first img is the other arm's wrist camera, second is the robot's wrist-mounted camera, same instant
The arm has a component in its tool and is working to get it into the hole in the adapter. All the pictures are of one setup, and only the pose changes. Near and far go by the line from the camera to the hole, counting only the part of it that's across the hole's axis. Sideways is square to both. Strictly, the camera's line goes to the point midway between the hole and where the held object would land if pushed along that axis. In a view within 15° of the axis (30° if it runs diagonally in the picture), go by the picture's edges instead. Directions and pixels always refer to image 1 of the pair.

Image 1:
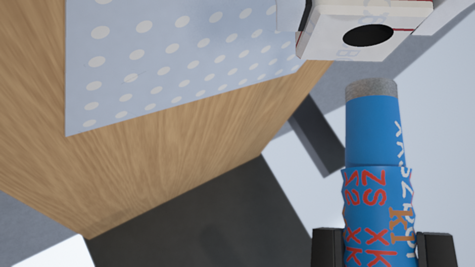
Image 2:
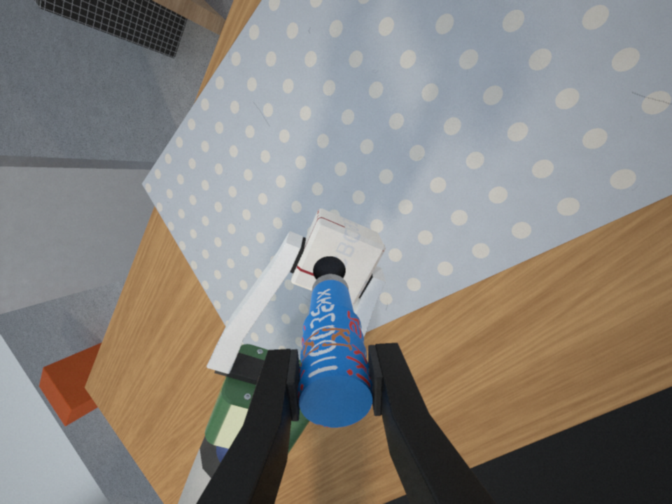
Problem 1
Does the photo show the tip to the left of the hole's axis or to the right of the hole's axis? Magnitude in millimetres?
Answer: 0.0 mm

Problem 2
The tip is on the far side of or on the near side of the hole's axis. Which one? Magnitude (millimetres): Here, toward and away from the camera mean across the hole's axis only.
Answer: 0.0 mm
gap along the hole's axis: 21.7 mm

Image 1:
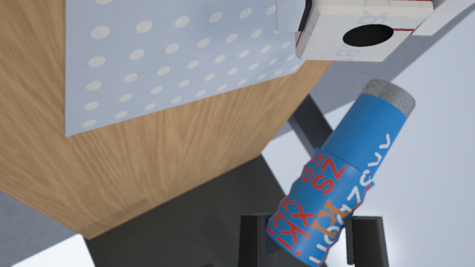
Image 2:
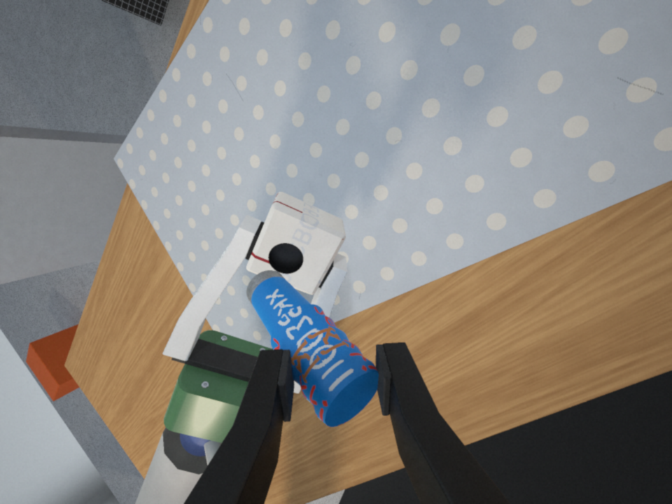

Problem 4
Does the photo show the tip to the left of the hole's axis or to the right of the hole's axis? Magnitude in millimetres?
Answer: 7.7 mm right

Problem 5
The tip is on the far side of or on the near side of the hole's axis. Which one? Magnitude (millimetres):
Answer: 2.0 mm to the near side
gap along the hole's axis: 26.1 mm
